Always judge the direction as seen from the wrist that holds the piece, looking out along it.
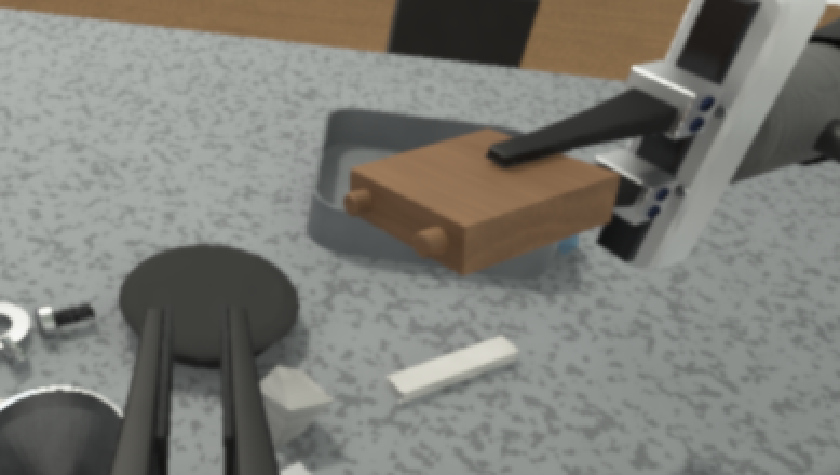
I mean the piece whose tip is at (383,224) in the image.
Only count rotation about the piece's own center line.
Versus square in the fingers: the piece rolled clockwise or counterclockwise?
Clockwise
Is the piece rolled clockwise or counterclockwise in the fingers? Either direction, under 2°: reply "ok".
Clockwise
